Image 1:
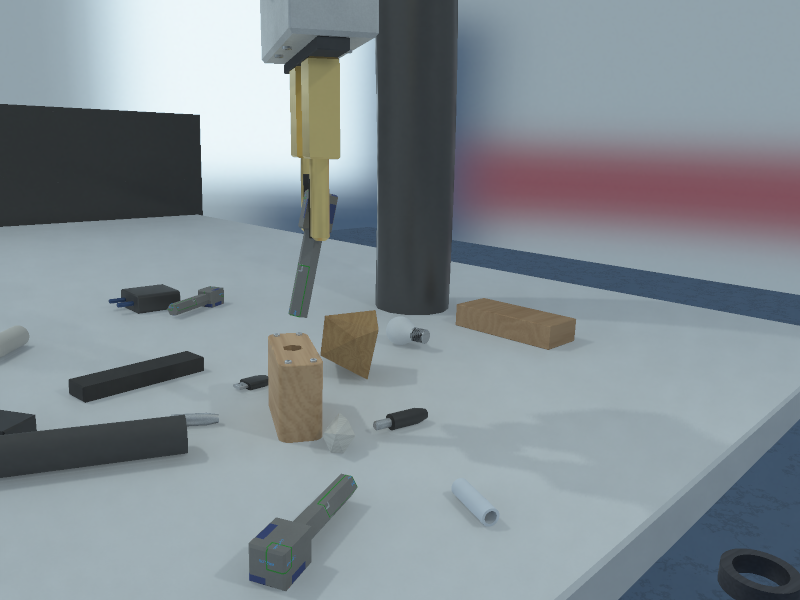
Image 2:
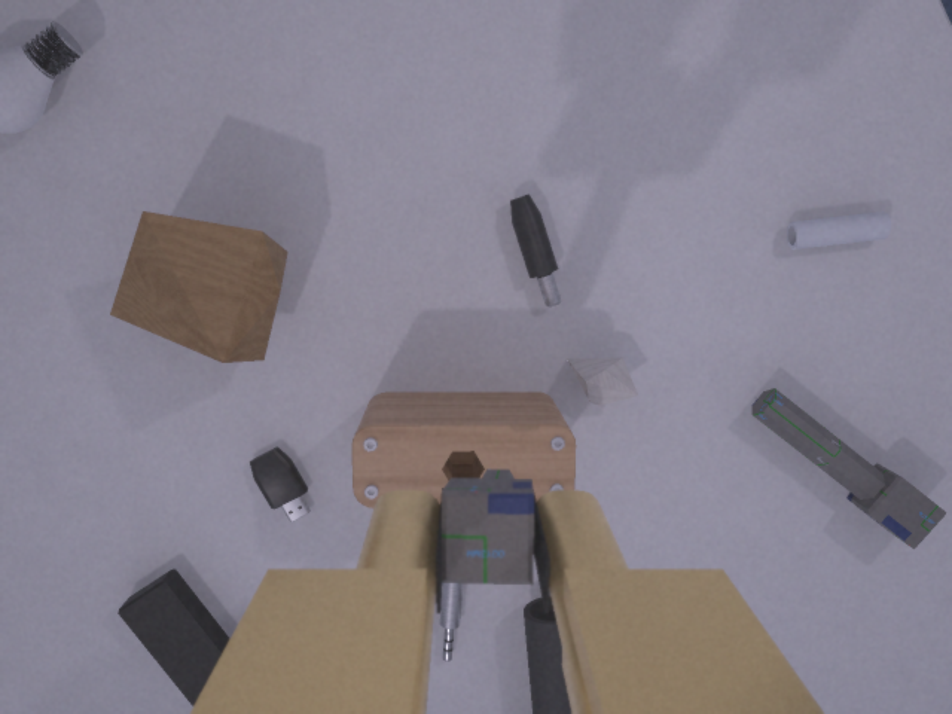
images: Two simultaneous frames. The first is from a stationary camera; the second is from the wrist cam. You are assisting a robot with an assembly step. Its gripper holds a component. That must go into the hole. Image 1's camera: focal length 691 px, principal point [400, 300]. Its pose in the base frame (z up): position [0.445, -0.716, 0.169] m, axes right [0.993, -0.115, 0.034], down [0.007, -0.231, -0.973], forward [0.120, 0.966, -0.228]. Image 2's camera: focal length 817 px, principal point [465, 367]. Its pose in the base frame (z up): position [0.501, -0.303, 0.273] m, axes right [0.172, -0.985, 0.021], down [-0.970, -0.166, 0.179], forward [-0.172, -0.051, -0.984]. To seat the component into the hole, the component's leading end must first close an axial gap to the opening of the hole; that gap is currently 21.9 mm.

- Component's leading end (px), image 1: [297, 315]
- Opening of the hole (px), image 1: [292, 347]
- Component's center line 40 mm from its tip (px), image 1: [310, 247]
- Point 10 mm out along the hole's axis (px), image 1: [292, 331]
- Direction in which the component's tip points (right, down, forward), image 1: [-0.20, 0.98, 0.08]
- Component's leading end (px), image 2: [498, 488]
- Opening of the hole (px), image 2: [463, 469]
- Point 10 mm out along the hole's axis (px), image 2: [463, 480]
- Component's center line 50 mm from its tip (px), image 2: [491, 518]
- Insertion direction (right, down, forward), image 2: [-0.02, -0.18, 0.98]
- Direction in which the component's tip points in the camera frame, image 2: [0.07, 0.02, 1.00]
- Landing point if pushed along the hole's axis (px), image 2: [493, 463]
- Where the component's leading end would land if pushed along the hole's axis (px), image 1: [297, 352]
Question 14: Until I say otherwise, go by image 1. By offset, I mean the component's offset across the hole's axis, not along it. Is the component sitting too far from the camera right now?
No
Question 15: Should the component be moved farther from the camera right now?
Yes
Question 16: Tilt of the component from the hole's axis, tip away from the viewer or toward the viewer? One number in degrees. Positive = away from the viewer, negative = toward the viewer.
-7
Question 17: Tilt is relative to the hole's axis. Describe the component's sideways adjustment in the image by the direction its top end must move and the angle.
Left, 11°
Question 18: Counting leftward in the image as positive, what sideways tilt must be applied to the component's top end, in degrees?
11°
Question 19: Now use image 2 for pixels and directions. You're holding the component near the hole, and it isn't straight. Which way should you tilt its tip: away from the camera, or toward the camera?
toward
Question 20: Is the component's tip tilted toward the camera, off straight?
No.
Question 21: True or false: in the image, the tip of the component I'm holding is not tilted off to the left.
True
